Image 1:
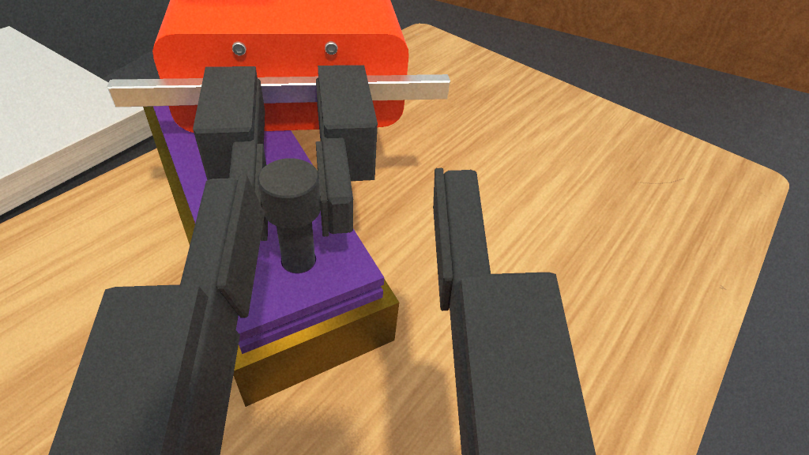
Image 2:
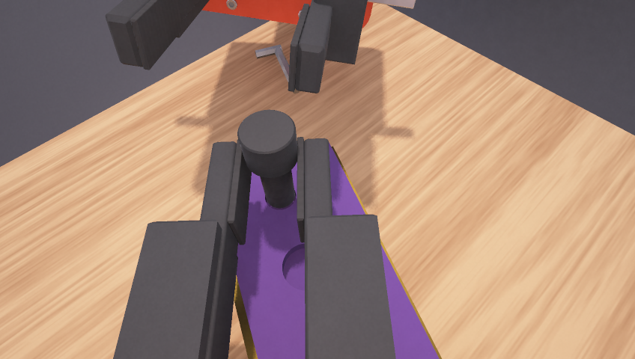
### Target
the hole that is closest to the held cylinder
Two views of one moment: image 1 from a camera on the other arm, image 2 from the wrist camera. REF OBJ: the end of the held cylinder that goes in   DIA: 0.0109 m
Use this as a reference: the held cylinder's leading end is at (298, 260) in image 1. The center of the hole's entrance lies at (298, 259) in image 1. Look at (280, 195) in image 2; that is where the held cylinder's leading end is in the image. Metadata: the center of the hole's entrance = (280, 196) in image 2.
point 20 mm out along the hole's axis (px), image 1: (293, 218)
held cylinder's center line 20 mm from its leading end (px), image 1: (293, 218)
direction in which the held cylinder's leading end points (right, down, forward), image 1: [-0.08, 0.68, 0.73]
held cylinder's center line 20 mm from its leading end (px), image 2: (273, 164)
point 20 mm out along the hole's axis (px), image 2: (273, 165)
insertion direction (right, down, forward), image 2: [0.02, 0.55, 0.84]
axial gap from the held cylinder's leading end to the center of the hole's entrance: 0 mm
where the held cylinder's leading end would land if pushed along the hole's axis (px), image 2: (280, 195)
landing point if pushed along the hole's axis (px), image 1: (298, 260)

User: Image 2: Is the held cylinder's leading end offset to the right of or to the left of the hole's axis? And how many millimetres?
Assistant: 0 mm
